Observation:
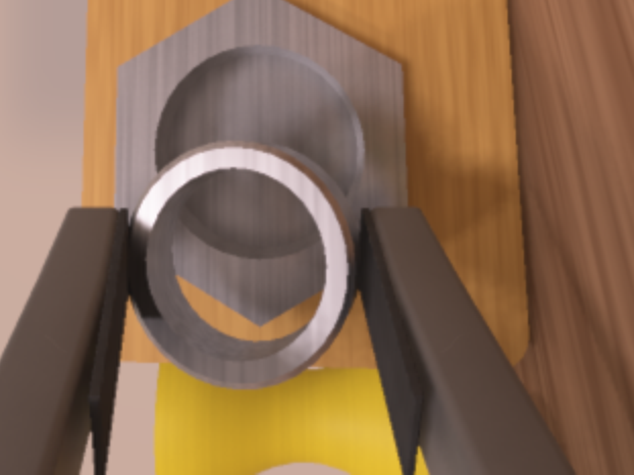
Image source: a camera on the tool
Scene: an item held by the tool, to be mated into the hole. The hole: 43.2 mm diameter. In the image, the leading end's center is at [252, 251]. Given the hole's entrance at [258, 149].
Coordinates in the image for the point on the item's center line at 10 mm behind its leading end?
[240, 258]

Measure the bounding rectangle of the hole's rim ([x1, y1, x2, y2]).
[155, 46, 363, 258]

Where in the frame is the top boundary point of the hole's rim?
[257, 45]

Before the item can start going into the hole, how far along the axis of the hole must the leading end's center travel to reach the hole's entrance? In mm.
Can't tell exactly from nearly end-on: probably 7 to 26 mm. A look from the side would help.

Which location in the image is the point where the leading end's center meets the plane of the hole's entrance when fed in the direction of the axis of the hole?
[256, 241]

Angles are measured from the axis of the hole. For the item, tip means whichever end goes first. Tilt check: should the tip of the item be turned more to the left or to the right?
left

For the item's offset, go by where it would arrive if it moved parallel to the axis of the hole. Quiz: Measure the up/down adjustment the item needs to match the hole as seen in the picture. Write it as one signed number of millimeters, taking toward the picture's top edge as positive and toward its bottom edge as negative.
+18 mm
